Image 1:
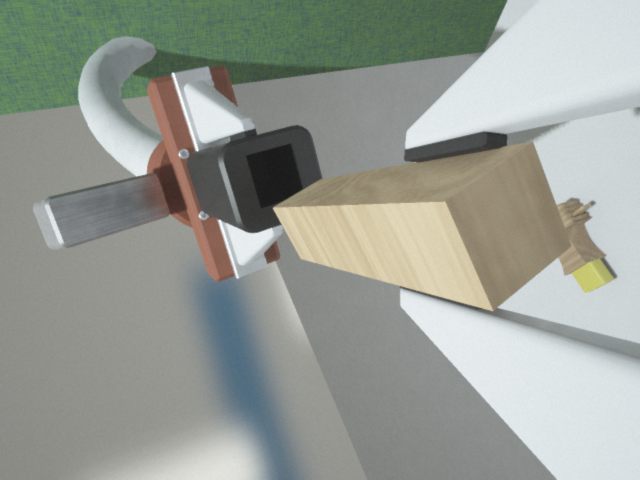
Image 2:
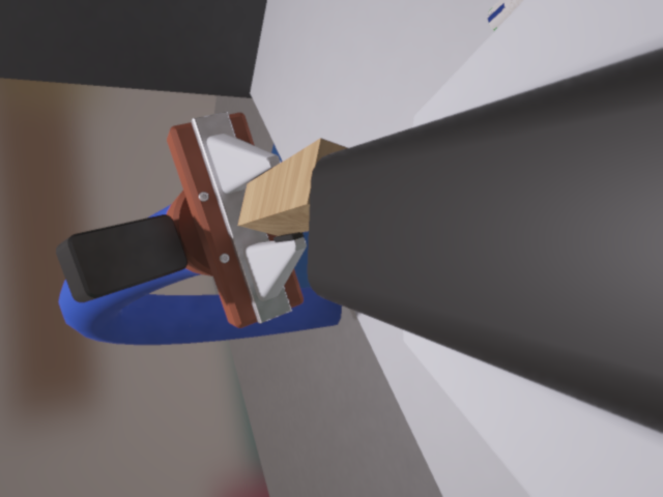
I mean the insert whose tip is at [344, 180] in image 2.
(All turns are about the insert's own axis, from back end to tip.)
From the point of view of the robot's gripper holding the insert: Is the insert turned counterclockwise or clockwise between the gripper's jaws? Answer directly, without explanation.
Counterclockwise
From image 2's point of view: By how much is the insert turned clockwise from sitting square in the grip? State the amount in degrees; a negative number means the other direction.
31
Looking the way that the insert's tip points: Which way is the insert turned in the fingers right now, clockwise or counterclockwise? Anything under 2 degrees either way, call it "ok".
Counterclockwise
